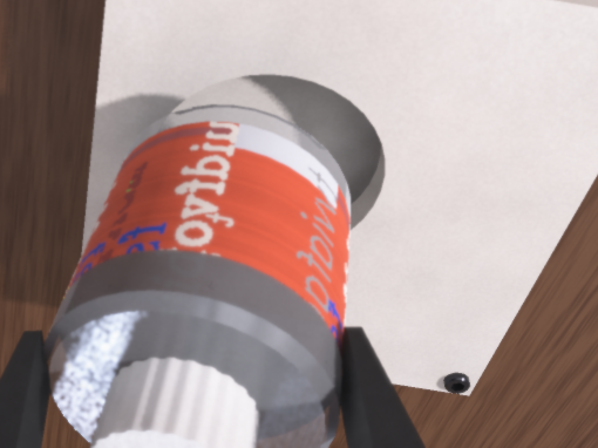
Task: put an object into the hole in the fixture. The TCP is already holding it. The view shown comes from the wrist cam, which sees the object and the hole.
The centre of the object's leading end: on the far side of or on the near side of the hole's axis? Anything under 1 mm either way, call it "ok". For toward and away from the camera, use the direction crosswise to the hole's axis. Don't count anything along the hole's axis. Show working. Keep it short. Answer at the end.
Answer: Leading end at x=234, y=194, hole at x=266, y=172
Gap along the axis ≈ 12.1 mm
Pushed straight in, it lands at x=236, y=157
Its miss has a component of 14.2 px to the near side
Scale that way ≈ 3.52 px/mm
Offset = 14.2 / 3.52 = 4.0 mm
Answer: near side
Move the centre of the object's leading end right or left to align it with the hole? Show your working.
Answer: Leading end at x=234, y=194, hole at x=266, y=172
Gap along the axis ≈ 12.1 mm
Pushed straight in, it lands at x=236, y=157
Its miss has a component of 30.3 px left
Scale that way ≈ 4.53 px/mm
Offset = 30.3 / 4.53 = 6.7 mm
Answer: right
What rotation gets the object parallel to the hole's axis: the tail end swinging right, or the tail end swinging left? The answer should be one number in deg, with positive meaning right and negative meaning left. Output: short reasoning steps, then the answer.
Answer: Leading end at x=234, y=194
50 mm back along its center line: x=184, y=403
If it were straight, that would be at x=223, y=408
The difference has a component of 38.9 px left
At about 6.41 px/mm, that's 38.9 / 6.41 = 6.1 mm
Its tail end leans asin(6.1 / 50) = 7° that way, so its leading end points right
Answer: +7
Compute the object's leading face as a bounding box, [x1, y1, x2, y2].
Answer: [132, 107, 340, 269]
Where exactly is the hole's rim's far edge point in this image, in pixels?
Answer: x=262, y=255
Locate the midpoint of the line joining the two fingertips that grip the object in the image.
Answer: x=193, y=353
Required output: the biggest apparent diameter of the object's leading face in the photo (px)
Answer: 211 px
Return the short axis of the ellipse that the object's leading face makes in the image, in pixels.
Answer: 157 px
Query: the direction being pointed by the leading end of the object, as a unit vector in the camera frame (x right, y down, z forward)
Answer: [0.19, -0.55, 0.81]
